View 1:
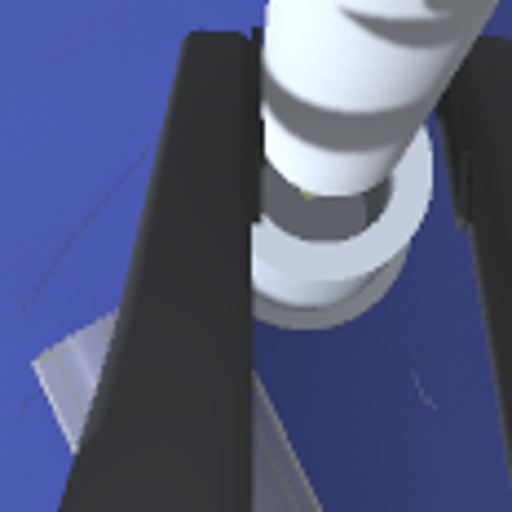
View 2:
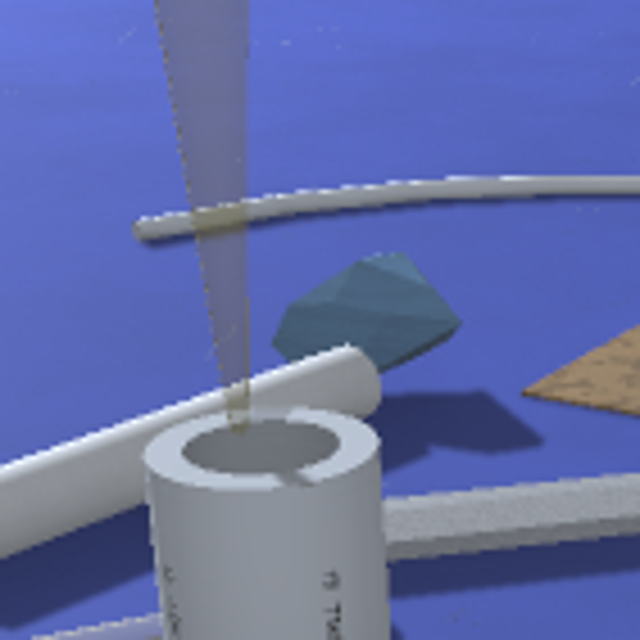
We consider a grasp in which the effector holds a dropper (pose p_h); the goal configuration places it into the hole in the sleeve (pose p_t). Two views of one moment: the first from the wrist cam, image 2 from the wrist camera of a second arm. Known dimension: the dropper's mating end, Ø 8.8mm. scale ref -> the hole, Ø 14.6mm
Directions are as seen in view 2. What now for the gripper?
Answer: It's lined up and straight, so push it straight in.
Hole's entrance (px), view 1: (323, 166)
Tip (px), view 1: (309, 189)
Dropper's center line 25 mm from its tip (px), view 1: (321, 154)
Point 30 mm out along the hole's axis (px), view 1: (339, 121)
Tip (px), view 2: (239, 430)
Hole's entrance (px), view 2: (262, 446)
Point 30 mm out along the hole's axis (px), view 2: (234, 129)
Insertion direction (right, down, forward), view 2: [-0.01, 0.91, 0.41]
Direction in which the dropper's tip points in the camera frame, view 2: [-0.01, 0.91, 0.41]
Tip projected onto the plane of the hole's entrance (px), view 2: (240, 441)
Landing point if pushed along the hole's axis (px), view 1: (309, 190)
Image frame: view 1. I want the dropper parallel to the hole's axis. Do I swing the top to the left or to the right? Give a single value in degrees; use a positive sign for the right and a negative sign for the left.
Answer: 0.0
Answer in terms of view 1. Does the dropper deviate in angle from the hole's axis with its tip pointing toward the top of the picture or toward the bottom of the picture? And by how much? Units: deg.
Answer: 0.0°
